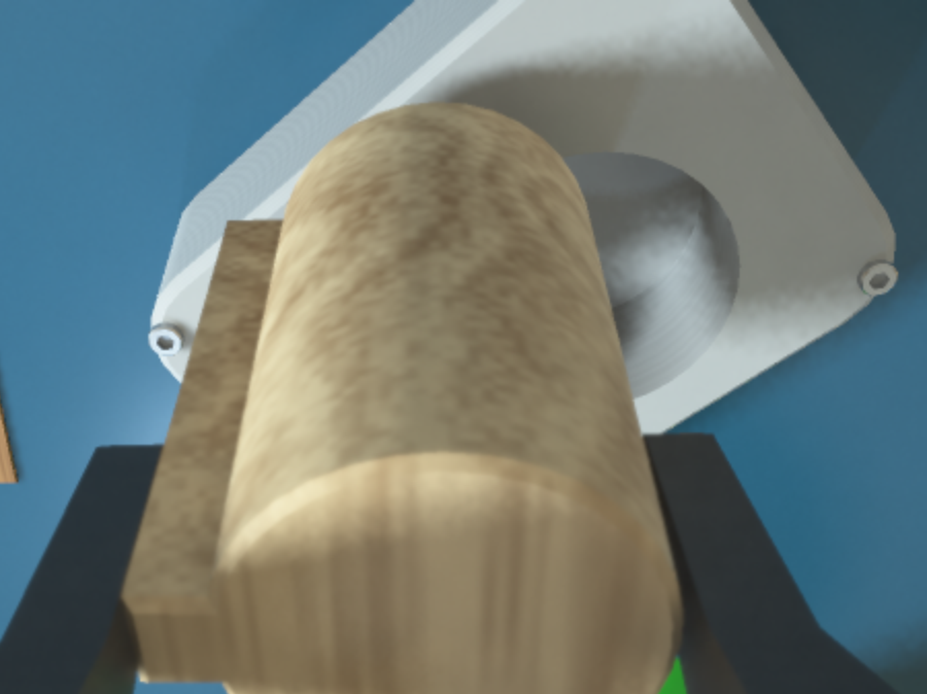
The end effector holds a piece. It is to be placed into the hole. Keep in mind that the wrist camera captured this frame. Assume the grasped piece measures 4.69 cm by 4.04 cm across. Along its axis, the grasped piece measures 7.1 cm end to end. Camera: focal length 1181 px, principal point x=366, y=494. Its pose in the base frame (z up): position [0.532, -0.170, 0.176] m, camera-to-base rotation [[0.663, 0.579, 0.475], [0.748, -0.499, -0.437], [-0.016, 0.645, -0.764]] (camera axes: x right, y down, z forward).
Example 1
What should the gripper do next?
Turn the piece 40 degrees counterclockwise, as seen from its back end. Move the piece 19.8 mm right and 15.6 mm away from the camera. Then guide it straight in.
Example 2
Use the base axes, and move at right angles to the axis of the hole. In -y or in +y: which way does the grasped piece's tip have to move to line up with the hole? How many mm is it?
+y, 9.8 mm
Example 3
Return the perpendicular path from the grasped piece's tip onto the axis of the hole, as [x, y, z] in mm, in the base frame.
[23.2, 9.8, 0.0]
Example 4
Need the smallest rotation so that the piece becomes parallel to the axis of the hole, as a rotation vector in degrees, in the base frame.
[0, 1, 0]
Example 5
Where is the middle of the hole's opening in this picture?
x=590, y=291
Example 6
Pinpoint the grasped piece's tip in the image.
x=434, y=250
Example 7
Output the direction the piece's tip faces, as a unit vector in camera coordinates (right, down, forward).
[0.04, -0.63, 0.77]
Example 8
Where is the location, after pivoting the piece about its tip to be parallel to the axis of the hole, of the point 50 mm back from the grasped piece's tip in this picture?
x=448, y=496
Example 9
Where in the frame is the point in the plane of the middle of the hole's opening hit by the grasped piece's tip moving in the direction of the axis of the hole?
x=432, y=220
